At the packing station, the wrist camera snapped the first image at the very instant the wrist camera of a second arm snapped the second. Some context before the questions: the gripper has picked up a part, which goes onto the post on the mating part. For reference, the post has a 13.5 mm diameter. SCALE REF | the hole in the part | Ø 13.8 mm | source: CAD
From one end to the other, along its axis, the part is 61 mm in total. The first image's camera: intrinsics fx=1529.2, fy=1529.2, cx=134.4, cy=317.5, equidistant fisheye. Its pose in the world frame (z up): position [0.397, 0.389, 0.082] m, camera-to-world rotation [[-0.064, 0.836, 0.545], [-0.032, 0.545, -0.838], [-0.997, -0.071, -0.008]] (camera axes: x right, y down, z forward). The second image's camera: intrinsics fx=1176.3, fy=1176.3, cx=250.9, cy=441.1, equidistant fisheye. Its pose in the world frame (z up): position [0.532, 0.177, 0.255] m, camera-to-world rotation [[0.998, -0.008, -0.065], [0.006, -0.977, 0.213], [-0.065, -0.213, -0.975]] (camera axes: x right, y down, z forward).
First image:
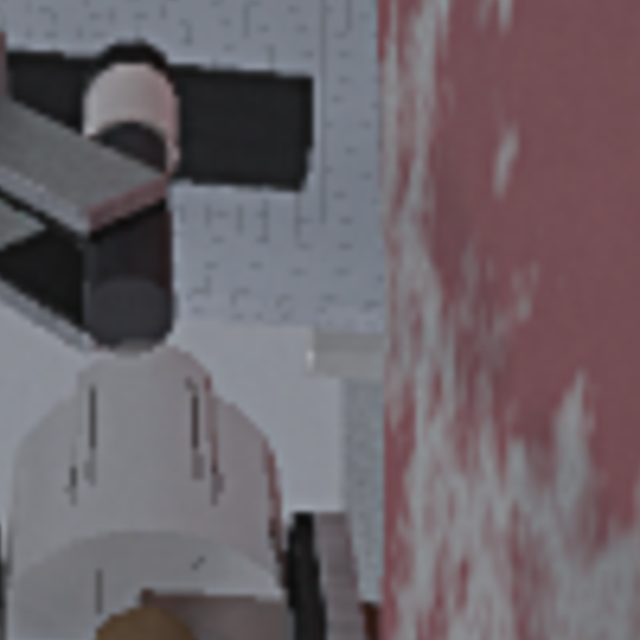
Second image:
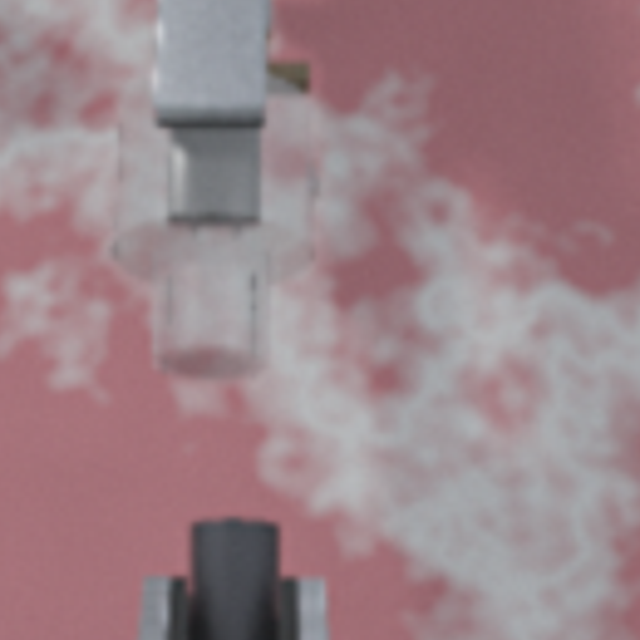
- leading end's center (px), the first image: (143, 398)
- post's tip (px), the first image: (129, 317)
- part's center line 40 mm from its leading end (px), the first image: (144, 612)
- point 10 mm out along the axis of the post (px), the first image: (128, 355)
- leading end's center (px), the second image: (210, 365)
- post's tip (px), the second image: (234, 526)
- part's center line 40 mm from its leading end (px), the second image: (214, 139)
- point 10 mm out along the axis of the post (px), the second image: (235, 460)
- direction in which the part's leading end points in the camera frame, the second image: [-0.01, 0.97, -0.24]
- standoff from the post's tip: 26 mm
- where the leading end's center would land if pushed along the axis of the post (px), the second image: (207, 528)
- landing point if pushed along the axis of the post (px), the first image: (143, 292)
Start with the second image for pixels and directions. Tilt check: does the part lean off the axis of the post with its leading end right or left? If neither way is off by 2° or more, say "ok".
ok
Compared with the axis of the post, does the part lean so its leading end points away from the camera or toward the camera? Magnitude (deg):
0°
